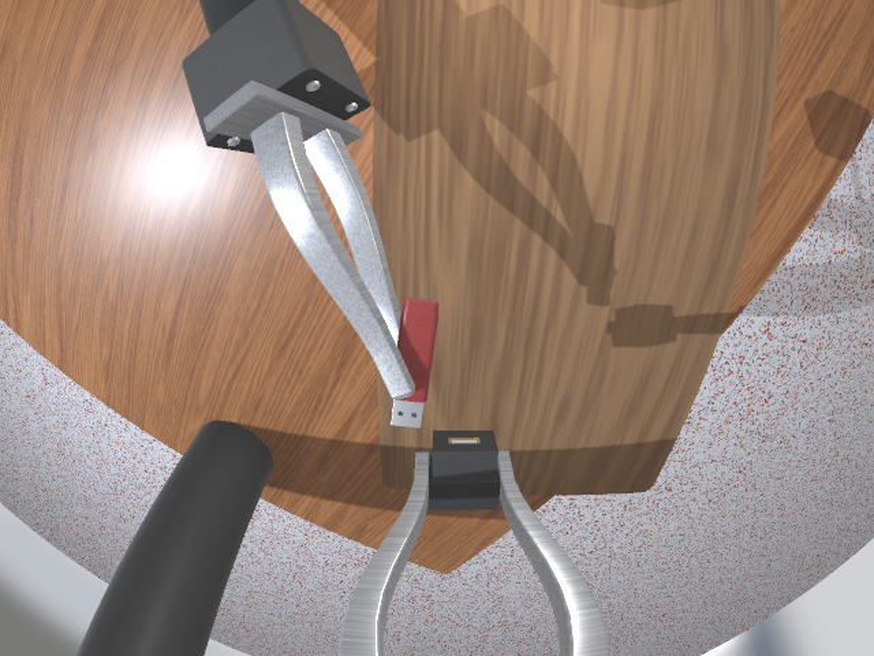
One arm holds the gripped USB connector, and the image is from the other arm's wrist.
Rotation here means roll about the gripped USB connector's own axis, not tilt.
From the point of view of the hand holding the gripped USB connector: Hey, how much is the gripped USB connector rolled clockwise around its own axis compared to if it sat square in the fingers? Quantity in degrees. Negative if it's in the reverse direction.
-15

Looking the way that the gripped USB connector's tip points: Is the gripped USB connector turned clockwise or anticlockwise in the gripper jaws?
Anticlockwise
